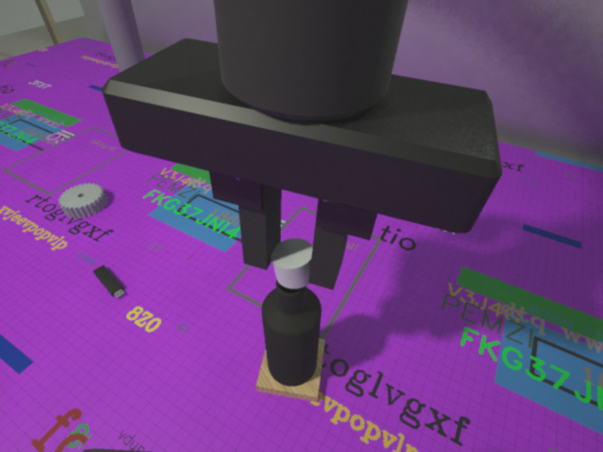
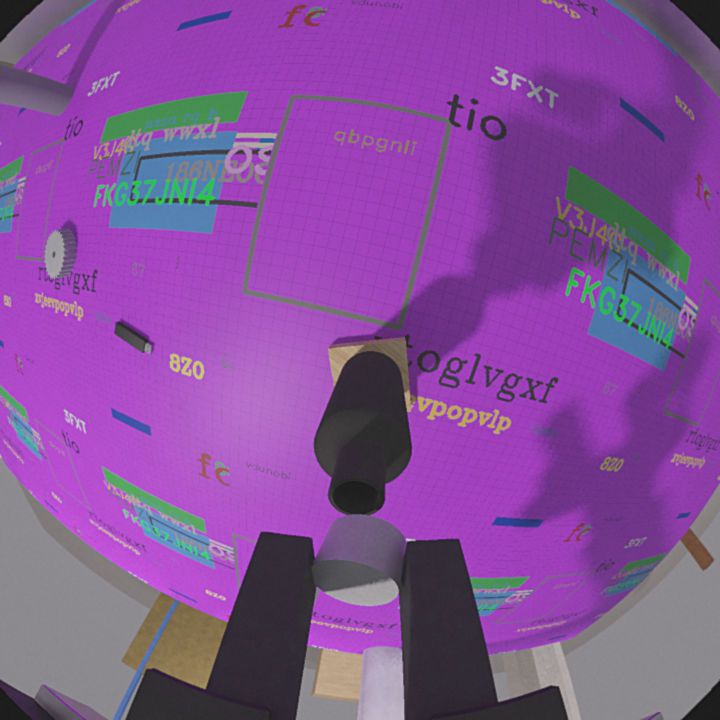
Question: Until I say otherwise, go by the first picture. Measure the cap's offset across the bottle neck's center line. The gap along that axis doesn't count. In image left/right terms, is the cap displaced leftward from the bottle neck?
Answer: No
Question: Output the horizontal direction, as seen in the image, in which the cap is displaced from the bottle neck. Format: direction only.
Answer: right
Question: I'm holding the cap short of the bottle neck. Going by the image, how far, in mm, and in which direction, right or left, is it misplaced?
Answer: 3 mm, right
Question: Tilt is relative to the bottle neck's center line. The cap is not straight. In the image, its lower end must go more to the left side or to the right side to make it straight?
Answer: left
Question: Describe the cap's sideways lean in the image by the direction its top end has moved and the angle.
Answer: Left, 8°
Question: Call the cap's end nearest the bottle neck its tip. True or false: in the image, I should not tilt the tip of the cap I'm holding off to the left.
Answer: False
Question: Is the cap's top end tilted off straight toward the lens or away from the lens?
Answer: Away from the lens, 3 degrees.
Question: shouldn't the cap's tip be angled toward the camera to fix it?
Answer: no
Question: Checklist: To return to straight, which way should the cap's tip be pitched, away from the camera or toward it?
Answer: The tip should be pitched 3° away from the camera.
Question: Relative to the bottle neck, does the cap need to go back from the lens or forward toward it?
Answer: Back from the lens, 4 mm.
